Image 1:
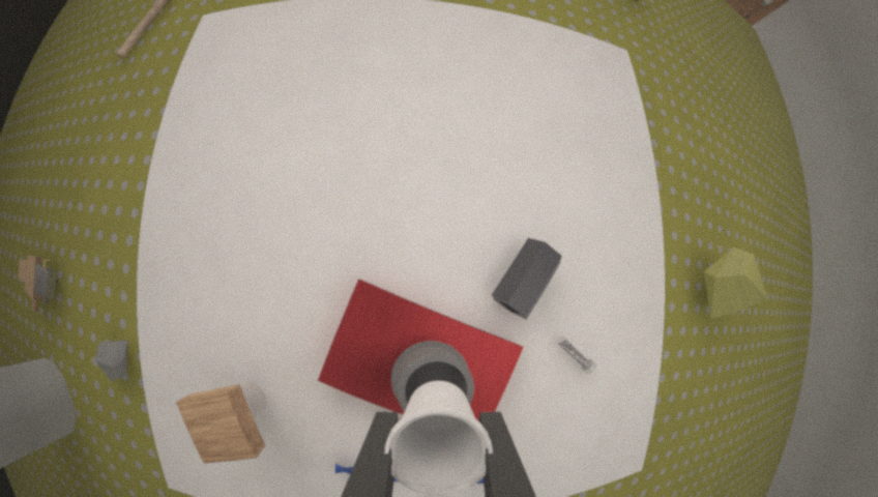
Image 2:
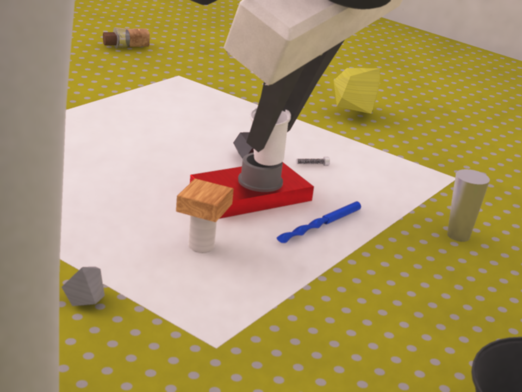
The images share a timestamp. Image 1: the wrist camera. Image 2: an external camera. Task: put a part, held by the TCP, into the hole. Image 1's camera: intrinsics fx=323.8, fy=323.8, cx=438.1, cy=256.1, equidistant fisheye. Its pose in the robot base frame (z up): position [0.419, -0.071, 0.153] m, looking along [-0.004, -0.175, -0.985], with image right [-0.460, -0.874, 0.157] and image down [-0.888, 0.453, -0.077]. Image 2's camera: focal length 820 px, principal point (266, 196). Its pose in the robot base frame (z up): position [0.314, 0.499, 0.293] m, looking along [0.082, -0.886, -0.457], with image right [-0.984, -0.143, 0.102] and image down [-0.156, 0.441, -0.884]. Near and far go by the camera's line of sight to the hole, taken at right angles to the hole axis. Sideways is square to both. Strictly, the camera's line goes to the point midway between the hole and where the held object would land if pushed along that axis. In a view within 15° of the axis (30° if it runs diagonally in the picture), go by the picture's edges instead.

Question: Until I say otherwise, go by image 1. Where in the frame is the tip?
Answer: (438, 408)

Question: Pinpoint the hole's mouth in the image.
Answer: (436, 391)

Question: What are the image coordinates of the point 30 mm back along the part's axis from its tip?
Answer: (438, 445)

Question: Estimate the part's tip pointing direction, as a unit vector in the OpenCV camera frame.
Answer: [0.00, 0.07, 1.00]

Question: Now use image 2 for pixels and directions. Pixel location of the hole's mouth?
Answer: (262, 160)

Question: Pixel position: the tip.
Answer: (269, 157)

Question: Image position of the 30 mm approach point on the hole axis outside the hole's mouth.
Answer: (266, 124)

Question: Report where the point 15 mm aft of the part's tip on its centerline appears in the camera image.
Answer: (269, 140)

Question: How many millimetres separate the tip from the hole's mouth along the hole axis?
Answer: 4.7 mm

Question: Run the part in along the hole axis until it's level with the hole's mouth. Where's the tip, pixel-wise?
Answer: (268, 162)

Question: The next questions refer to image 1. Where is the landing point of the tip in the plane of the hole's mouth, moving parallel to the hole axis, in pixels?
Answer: (436, 403)

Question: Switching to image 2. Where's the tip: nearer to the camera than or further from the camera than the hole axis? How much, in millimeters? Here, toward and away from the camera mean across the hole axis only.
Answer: nearer, 2.9 mm

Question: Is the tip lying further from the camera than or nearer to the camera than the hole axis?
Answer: nearer

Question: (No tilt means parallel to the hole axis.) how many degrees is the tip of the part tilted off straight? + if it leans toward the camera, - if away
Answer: -8°

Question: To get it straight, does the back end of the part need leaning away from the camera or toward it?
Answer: Away from the camera

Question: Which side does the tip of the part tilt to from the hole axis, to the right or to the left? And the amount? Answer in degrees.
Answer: right, 4°

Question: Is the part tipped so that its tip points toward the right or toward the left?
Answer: Its tip points toward the right.

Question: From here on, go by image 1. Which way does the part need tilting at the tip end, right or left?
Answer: Left
